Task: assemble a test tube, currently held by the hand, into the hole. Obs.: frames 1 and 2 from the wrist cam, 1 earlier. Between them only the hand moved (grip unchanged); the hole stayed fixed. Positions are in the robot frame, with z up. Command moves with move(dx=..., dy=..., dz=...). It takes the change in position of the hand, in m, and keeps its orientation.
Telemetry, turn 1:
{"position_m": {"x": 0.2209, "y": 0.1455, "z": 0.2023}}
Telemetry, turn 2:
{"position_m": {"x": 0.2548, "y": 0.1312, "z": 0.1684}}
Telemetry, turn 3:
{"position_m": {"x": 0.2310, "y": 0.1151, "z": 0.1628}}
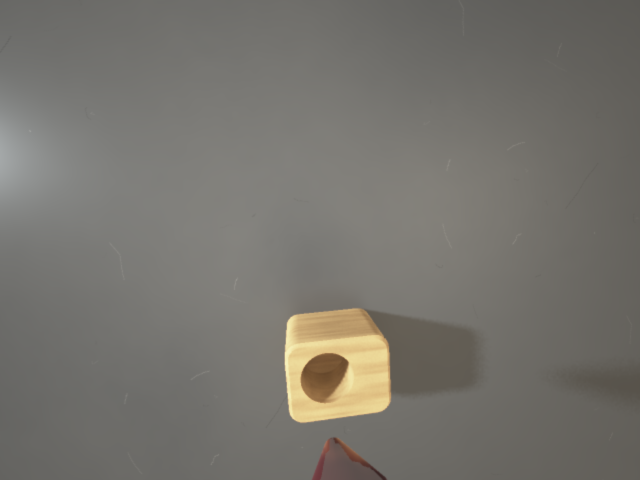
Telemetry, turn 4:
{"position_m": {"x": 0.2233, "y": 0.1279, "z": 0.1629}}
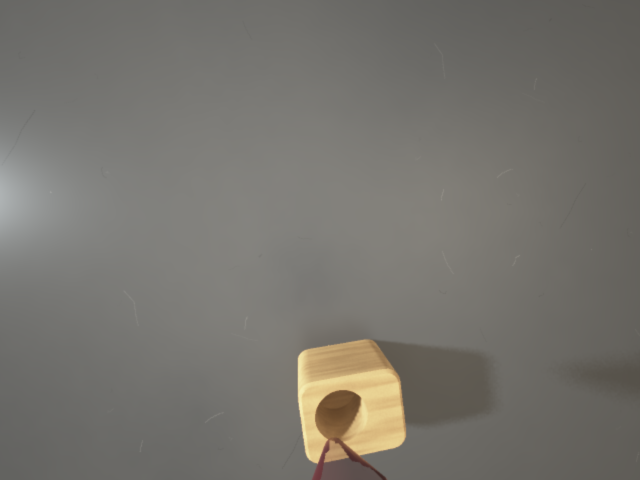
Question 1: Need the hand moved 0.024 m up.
move(dx=0.0000, dy=0.0000, dz=0.0240)
